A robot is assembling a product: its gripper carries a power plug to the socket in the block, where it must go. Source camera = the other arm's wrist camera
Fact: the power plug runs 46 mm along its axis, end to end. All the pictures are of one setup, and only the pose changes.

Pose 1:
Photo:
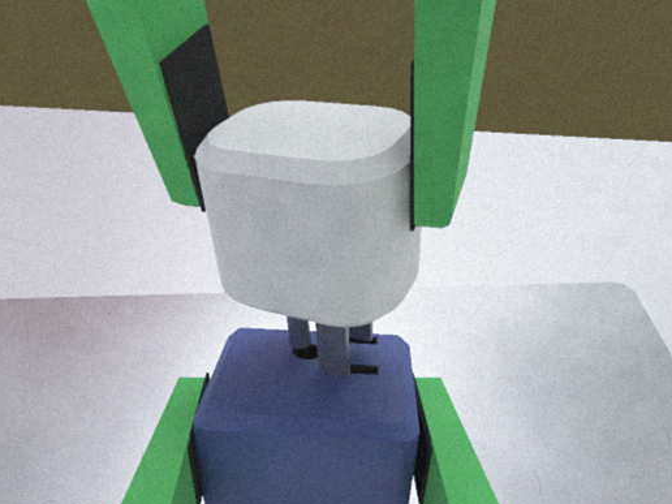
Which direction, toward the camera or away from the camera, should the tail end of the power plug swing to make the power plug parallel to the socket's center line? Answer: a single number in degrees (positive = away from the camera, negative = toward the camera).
9
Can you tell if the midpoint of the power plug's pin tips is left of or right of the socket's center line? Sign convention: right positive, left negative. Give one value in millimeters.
-2
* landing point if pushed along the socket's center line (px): (324,355)
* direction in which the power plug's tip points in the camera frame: [0.07, 0.73, 0.68]

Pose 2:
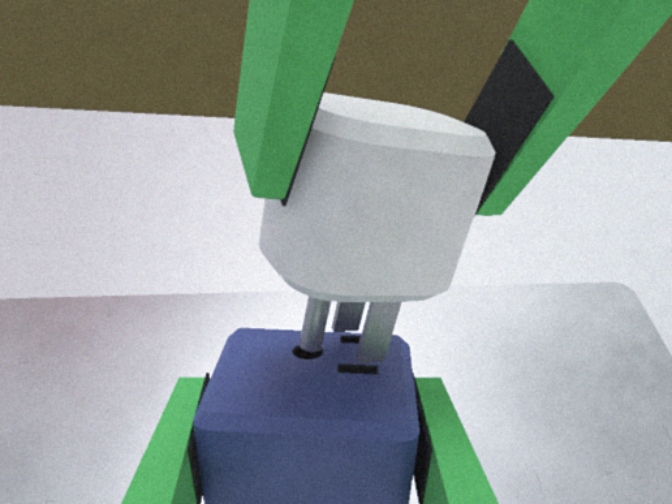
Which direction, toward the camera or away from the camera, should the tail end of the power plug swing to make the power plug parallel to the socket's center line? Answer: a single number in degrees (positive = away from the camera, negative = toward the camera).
-1
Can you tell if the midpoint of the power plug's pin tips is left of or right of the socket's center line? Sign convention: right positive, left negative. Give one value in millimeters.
0
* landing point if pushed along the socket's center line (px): (334,357)
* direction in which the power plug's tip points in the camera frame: [-0.18, 0.82, 0.55]

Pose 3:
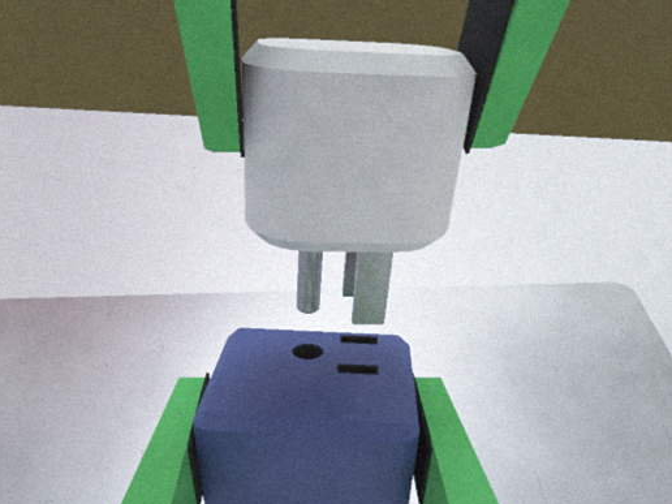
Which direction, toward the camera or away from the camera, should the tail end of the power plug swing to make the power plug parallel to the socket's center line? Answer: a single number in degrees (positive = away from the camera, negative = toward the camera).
0
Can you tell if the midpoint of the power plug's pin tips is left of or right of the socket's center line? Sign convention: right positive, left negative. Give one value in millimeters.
0
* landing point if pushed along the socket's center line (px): (335,360)
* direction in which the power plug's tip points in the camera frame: [-0.05, 0.83, 0.55]

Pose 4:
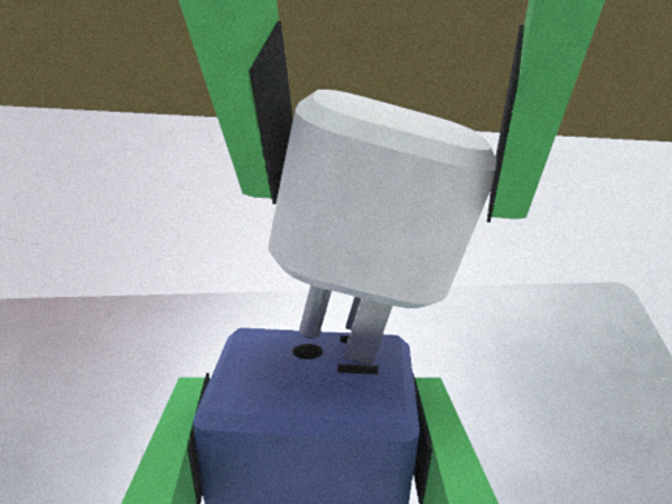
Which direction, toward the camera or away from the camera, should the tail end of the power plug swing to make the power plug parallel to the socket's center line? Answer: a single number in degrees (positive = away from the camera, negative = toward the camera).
1
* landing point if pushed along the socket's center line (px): (334,348)
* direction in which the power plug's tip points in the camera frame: [-0.23, 0.79, 0.56]

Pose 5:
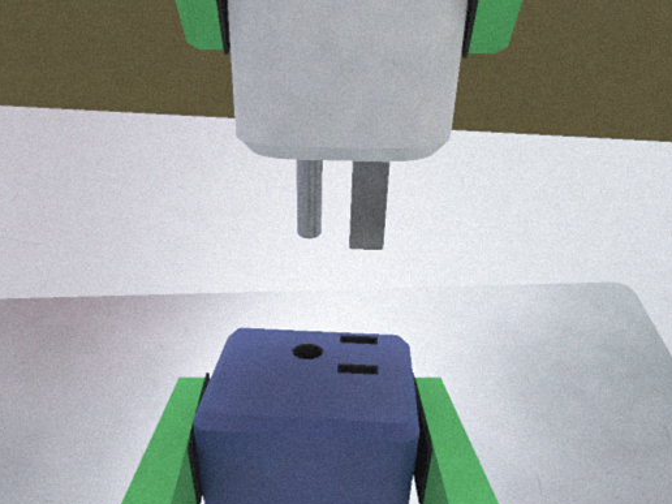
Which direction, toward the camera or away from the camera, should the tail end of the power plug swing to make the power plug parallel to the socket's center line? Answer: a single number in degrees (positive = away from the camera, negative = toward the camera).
0
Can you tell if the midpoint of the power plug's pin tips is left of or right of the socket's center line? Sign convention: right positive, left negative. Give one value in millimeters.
0
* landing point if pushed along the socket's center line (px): (335,352)
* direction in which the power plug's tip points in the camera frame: [0.00, 0.83, 0.56]

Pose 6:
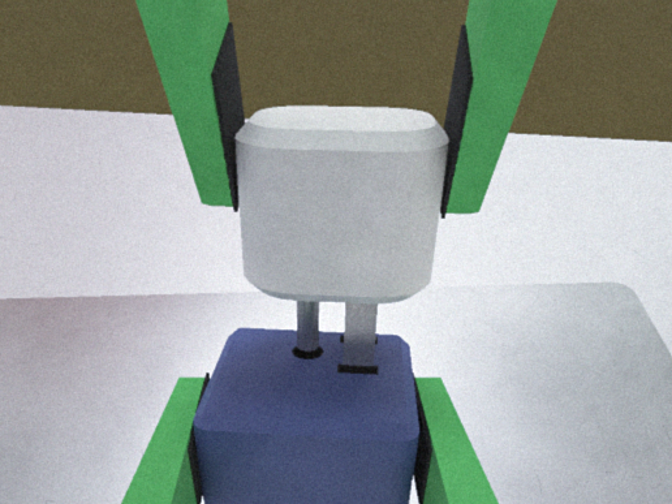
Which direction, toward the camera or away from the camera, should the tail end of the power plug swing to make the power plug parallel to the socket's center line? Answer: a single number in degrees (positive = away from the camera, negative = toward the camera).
0
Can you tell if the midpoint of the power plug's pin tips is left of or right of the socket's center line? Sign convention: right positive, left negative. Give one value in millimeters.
0
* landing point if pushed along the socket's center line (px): (334,352)
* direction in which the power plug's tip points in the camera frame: [-0.01, 0.83, 0.56]

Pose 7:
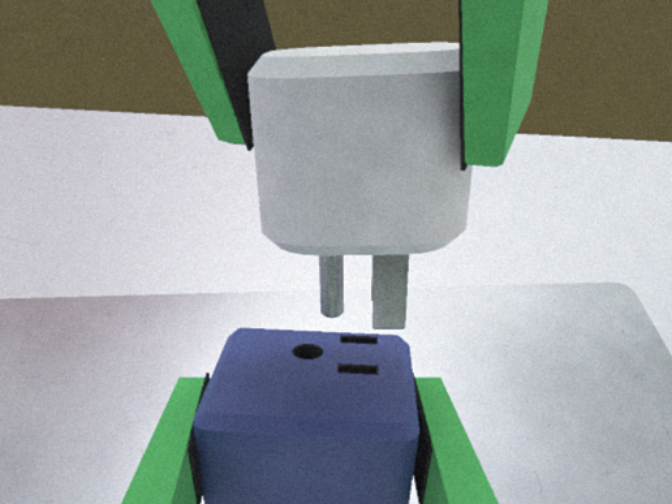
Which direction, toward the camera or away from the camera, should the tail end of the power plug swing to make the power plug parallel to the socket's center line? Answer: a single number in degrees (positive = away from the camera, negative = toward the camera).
-1
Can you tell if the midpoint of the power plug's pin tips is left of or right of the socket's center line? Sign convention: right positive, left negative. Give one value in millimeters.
5
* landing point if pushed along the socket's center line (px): (358,363)
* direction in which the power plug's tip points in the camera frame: [0.04, 0.84, 0.54]

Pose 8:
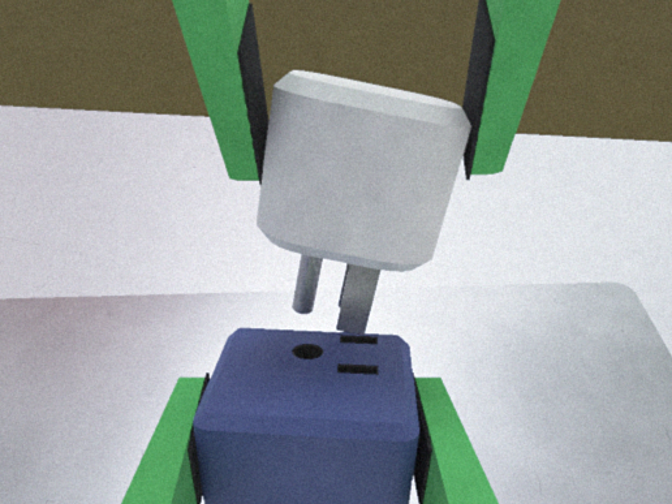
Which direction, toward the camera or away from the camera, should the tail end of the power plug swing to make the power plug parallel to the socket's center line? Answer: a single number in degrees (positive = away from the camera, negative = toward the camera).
-3
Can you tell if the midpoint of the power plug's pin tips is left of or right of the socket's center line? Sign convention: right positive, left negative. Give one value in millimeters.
-2
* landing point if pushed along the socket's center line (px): (327,336)
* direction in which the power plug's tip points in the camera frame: [-0.17, 0.84, 0.51]
